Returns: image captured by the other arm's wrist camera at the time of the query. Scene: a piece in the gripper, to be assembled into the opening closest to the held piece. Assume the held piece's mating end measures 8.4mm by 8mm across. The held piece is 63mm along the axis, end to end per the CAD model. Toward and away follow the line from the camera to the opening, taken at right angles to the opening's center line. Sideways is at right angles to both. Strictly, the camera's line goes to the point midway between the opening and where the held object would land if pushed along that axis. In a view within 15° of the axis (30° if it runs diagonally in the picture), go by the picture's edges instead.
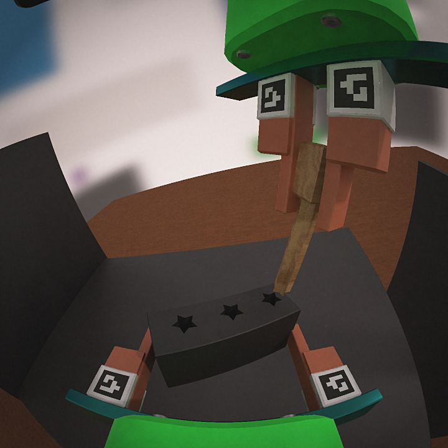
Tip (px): [280, 290]
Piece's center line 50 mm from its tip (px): [315, 181]
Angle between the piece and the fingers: 6°
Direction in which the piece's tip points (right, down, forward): [-0.12, 0.89, 0.43]
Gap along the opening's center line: 7 mm
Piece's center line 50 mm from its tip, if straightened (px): [302, 177]
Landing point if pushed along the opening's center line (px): [277, 300]

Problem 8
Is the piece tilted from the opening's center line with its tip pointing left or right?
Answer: Left

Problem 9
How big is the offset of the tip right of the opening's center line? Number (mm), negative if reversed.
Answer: 3

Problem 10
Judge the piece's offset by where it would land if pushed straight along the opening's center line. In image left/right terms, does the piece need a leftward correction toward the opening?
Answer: Yes

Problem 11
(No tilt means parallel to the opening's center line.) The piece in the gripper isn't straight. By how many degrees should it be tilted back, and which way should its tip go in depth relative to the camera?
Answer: 3°, tip toward the camera

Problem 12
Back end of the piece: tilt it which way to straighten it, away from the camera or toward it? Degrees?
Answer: Away from the camera, 3°

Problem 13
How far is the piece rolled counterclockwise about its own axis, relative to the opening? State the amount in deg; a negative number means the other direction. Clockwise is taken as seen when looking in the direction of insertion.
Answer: -4
